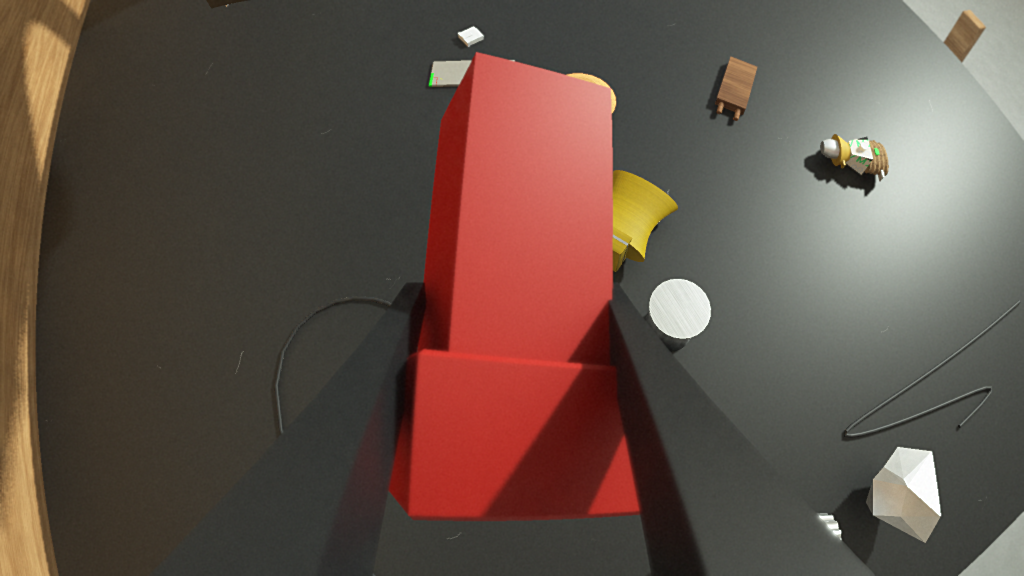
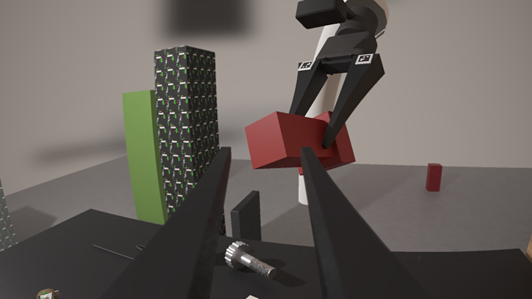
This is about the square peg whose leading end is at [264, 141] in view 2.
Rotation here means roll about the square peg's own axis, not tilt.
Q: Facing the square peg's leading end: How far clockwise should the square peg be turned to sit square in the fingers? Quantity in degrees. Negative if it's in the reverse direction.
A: 20
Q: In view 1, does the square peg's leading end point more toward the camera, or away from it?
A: Away
